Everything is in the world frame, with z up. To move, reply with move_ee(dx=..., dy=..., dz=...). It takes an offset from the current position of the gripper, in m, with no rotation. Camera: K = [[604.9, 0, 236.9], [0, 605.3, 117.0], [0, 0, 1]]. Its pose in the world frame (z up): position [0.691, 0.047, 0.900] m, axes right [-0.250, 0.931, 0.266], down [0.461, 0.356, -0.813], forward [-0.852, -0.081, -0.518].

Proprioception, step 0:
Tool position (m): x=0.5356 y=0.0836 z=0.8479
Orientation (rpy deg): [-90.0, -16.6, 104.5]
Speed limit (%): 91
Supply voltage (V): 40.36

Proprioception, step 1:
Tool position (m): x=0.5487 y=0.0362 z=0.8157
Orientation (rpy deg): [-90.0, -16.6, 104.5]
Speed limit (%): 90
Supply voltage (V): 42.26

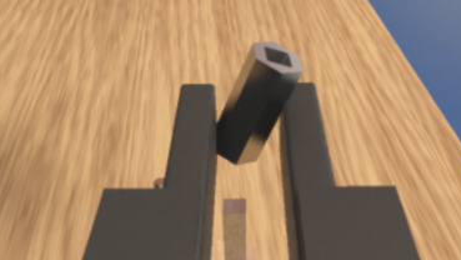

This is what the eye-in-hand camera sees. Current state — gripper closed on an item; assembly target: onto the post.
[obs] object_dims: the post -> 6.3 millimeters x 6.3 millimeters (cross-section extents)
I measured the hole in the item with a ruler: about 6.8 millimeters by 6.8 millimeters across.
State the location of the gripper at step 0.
x=0.5356 y=0.0836 z=0.8479

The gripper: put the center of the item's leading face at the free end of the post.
move_ee(dx=0.0046, dy=0.0057, dz=-0.0145)

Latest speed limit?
90%

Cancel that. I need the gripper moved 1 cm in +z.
move_ee(dx=0.0000, dy=0.0000, dz=0.0100)
